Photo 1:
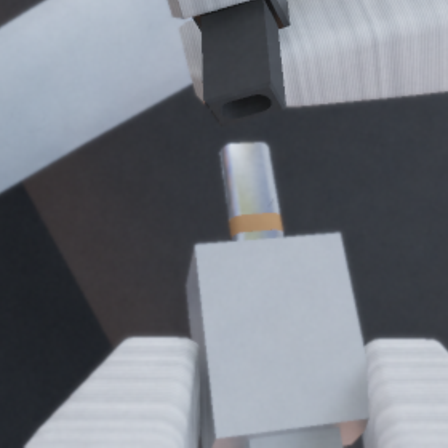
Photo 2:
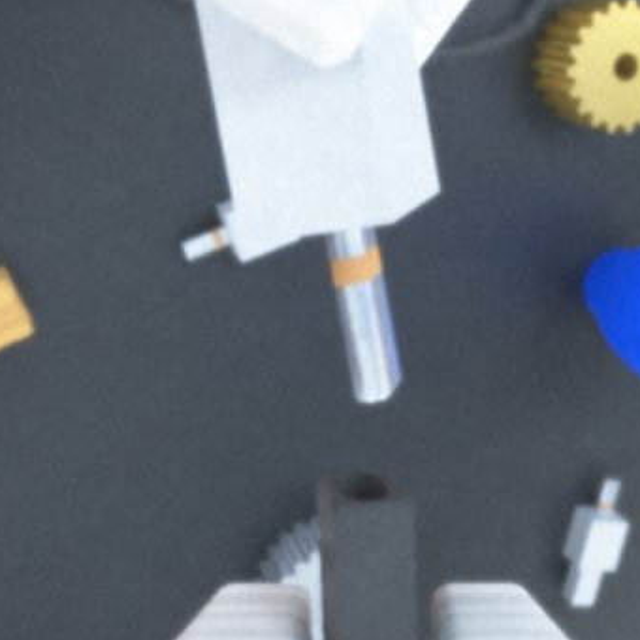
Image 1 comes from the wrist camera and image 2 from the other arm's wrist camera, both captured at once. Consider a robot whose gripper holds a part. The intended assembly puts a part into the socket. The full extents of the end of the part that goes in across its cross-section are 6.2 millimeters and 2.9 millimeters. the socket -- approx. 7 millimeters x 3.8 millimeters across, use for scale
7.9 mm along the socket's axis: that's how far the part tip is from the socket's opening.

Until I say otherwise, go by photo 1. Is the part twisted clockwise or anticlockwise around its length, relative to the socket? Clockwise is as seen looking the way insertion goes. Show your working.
Across its leading end, its midline runs from [220, 150] to [267, 147]
Matched to the socket, that would run from [221, 155] to [266, 141]
So it's rolled about 28° clockwise
Answer: clockwise
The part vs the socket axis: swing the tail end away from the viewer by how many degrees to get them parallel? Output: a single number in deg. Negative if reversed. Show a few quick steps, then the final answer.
Leading end at [244, 148]
30 mm back along its center line: [281, 395]
If it were straight, that would be at [259, 386]
The difference has a component of 14.5 px away from the viewer
At about 3.71 px/mm, that's 14.5 / 3.71 = 3.9 mm
Its tail end leans asin(3.9 / 30) = 7° that way, so its leading end points toward the viewer
Answer: -7
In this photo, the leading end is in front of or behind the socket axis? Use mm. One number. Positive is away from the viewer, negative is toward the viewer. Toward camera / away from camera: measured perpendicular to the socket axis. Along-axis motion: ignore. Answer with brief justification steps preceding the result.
Photo 1: leading end at [244, 148], socket at [245, 106]
Photo 2: leading end at [378, 390], socket at [362, 486]
Let g be the gap along the axis, d the offset away from photo 1's camera, and s the offset to the right in photo 1
s ≈ -0.5 mm
In photo 1 it looks 5.2 mm out along the axis: 0.78 g + 0.62 d = 5.2
In photo 2 it looks 1.6 mm across the axis (right is positive): -0.99 d - 0.14 s = 1.6
Solving: g = 7.9 mm, d = -1.5 mm
Answer: -1.5
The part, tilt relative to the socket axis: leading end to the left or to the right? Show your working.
Leading end at [244, 148]
30 mm back along its center line: [281, 395]
If it were straight, that would be at [259, 386]
The difference has a component of 21.6 px to the right
At about 9.55 px/mm, that's 21.6 / 9.55 = 2.3 mm
Its tail end leans asin(2.3 / 30) = 4° that way, so its leading end points to the left
Answer: left
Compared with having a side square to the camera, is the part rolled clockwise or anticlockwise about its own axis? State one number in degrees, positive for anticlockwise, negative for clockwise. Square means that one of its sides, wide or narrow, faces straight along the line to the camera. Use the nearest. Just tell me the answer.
-12
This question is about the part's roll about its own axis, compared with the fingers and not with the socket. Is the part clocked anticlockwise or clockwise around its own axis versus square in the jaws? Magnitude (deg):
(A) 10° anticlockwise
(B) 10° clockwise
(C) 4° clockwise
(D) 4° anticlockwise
B
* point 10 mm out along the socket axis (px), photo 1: [249, 169]
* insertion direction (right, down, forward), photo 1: [-0.08, -0.74, 0.67]
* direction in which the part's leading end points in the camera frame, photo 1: [-0.16, -0.81, 0.56]
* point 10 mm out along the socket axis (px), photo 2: [358, 366]
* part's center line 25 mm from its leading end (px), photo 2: [324, 90]
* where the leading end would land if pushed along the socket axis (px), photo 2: [382, 484]
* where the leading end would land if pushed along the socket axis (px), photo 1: [241, 99]
